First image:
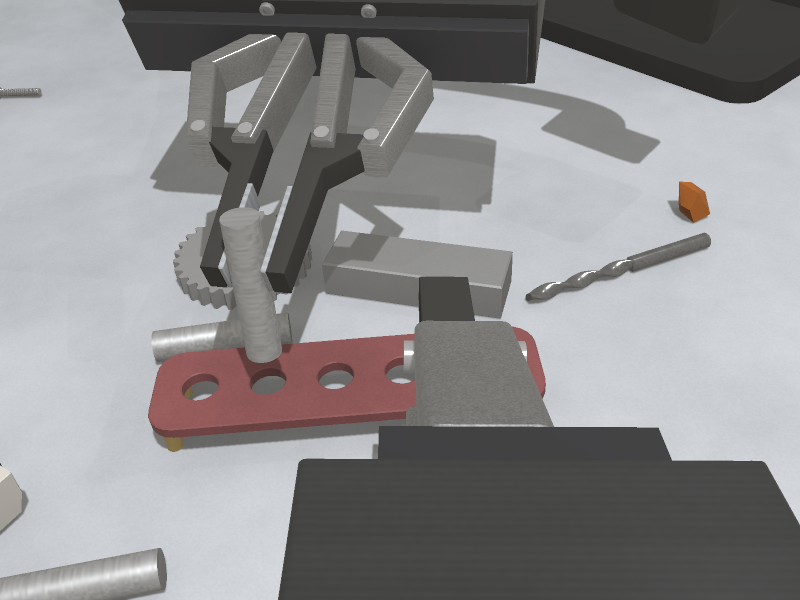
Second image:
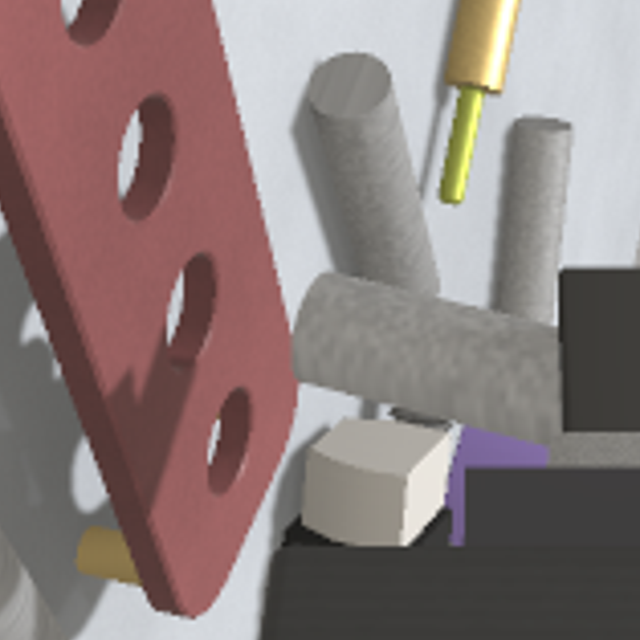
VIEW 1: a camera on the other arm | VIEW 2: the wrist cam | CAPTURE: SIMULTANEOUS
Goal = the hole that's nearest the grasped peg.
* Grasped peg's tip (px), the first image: (264, 351)
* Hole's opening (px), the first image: (267, 380)
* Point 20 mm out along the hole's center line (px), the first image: (256, 332)
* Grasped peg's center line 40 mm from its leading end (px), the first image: (242, 235)
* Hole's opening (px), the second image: (193, 312)
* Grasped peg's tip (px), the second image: (316, 326)
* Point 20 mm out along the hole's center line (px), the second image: (393, 350)
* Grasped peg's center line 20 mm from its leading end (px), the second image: (518, 377)
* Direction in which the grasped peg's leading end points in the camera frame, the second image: [-0.93, -0.20, 0.31]
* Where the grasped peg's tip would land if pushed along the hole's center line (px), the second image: (192, 303)
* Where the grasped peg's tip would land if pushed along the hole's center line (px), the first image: (270, 380)
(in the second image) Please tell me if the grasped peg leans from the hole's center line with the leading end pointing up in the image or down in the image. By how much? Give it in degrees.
Up, 3 deg
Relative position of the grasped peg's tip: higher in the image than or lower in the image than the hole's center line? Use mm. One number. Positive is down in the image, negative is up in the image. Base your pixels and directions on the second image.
-0.8
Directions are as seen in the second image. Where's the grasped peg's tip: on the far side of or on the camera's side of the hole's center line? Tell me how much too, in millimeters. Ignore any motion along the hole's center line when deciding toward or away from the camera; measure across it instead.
Camera's side, 0.7 mm
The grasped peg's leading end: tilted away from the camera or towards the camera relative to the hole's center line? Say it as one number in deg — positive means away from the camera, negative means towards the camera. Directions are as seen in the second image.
3
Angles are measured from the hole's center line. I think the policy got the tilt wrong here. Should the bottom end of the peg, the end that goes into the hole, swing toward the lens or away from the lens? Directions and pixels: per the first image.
away
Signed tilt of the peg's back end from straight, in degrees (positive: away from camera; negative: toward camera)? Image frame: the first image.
+4°
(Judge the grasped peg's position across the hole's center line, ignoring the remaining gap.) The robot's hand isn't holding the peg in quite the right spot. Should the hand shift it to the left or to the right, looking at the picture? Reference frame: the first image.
It should shift it to the left.
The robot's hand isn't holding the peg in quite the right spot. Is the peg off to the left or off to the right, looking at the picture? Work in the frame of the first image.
It's off to the right.
